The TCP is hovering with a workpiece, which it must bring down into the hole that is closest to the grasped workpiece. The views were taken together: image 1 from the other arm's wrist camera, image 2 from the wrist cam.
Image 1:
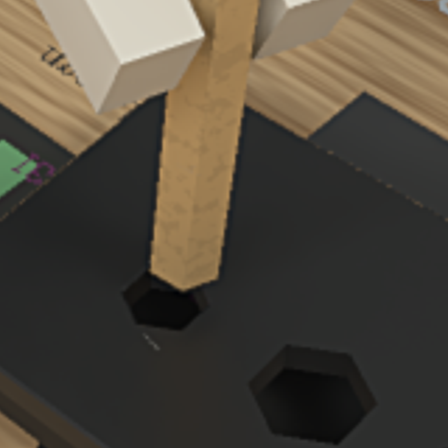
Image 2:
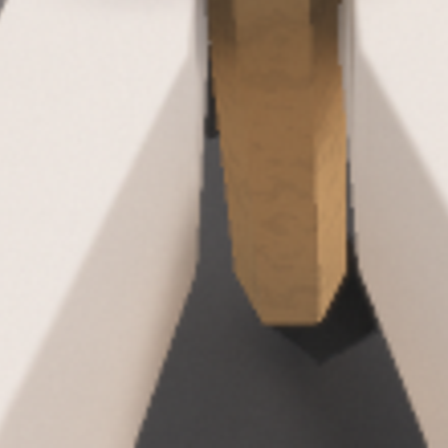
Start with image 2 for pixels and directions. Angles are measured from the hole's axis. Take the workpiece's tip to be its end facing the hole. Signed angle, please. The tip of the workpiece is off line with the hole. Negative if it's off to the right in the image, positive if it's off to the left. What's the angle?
-2°

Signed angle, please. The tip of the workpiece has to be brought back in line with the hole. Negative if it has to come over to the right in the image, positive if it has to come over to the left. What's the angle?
2°

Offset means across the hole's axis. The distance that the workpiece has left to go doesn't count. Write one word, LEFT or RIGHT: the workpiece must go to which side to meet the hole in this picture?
RIGHT

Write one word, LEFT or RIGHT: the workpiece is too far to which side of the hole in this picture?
LEFT

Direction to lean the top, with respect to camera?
Toward the camera.

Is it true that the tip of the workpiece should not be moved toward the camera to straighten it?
Yes

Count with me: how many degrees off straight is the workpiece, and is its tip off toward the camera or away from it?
4 degrees, toward the camera.
